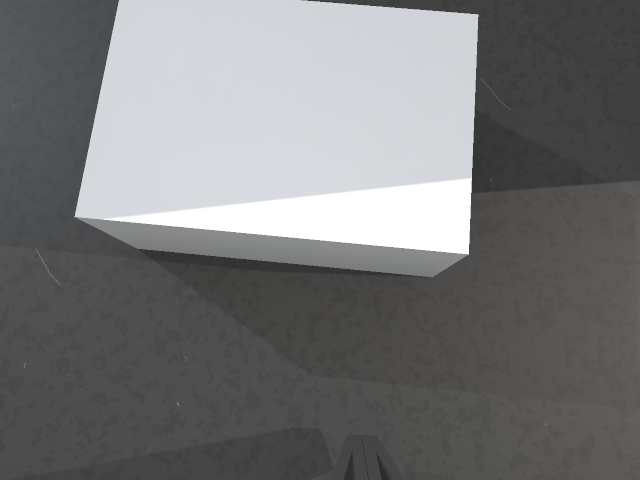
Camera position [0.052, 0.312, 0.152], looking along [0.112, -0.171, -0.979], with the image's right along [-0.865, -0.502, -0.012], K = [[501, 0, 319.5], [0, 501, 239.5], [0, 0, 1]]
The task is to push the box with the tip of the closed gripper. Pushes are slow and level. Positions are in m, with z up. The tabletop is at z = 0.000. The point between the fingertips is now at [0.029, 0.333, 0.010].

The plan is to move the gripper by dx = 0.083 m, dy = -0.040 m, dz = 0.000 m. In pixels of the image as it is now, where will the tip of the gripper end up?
[184, 180]

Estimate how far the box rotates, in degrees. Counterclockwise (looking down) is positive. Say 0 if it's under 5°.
-27
